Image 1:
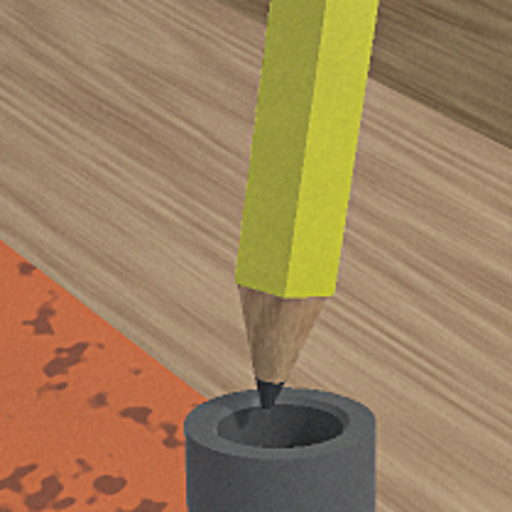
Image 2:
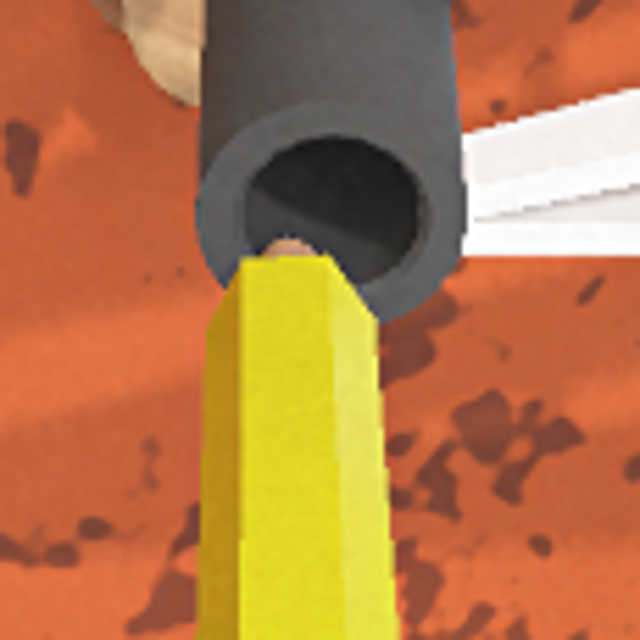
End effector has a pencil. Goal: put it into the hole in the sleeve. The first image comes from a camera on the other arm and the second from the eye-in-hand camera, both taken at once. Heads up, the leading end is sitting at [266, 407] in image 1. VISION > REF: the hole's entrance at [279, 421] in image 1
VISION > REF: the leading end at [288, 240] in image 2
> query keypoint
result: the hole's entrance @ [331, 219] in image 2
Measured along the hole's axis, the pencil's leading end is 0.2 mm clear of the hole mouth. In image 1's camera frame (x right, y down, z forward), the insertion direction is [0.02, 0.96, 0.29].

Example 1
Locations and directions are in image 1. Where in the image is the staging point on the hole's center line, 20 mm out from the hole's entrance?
[276, 208]
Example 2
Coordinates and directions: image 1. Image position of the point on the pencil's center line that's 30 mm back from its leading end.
[310, 90]
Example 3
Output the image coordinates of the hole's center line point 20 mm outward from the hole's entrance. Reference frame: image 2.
[336, 398]
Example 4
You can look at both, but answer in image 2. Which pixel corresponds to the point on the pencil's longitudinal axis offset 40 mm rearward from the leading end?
[294, 543]
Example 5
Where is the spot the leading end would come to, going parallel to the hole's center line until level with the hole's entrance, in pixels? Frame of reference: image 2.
[288, 238]
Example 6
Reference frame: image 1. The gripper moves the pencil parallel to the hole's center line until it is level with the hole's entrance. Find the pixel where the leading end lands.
[266, 409]
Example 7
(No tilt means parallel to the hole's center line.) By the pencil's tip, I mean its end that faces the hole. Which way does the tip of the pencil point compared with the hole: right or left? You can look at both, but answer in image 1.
Left
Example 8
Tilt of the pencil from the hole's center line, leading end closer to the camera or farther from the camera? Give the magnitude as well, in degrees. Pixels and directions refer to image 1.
Farther, 1°
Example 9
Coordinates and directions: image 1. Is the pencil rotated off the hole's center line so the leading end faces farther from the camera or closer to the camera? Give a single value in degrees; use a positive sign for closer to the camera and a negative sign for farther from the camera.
-1
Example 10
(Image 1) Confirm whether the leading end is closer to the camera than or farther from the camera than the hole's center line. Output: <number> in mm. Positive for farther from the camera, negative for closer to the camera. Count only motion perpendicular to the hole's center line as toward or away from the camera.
+3
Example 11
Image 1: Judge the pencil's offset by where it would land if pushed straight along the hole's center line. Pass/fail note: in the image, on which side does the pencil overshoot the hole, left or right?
Left
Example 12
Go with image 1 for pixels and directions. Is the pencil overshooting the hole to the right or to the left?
left
